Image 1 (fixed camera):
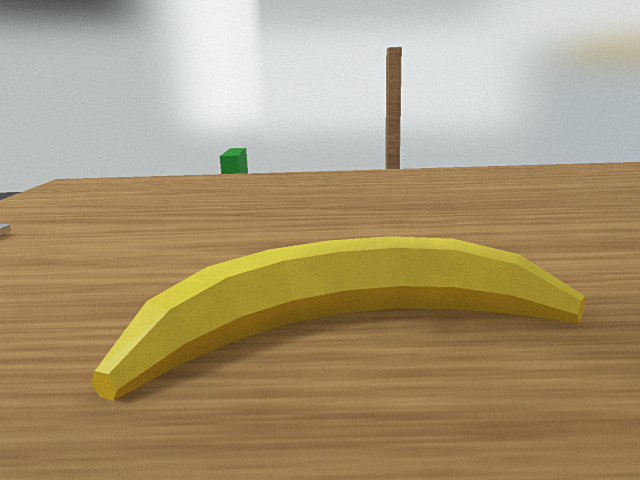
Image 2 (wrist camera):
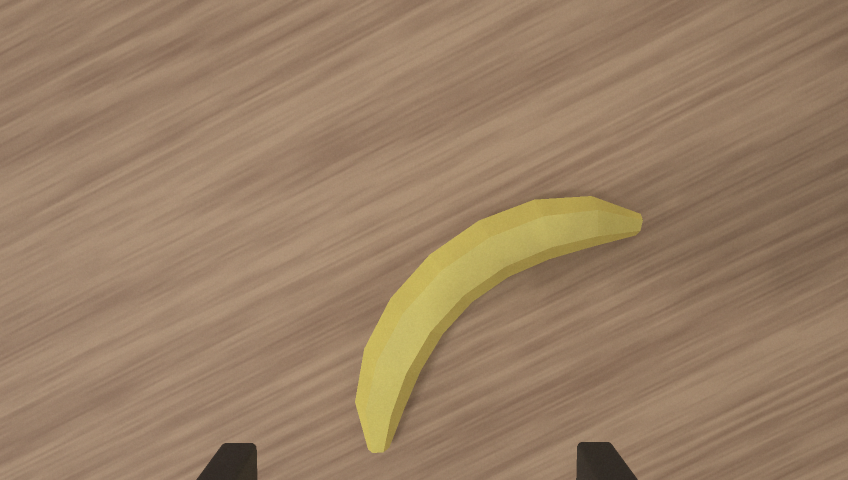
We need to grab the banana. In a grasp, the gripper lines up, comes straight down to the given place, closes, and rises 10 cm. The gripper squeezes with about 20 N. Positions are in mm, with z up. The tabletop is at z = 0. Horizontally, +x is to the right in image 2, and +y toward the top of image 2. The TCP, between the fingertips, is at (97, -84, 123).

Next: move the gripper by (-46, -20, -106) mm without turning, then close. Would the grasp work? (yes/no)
no

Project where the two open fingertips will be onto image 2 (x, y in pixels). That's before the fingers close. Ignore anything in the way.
(213, 403) and (399, 403)
